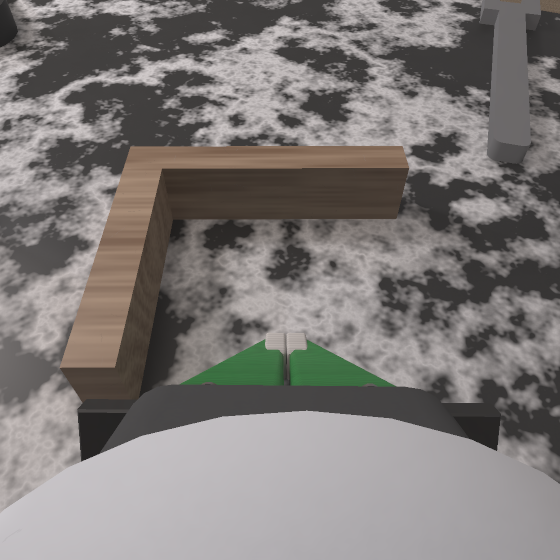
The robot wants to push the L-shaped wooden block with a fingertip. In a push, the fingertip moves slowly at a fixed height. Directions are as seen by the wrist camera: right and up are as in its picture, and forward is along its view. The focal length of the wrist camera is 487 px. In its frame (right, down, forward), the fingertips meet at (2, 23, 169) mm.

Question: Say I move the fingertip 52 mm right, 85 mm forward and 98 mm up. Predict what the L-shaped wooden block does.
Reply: It slides, and turns counterclockwise by about 25° (seen from above).

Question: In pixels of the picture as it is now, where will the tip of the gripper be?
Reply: (384, 134)

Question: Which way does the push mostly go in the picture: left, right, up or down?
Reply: up

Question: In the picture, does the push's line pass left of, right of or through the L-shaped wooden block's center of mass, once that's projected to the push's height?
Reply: Right of it
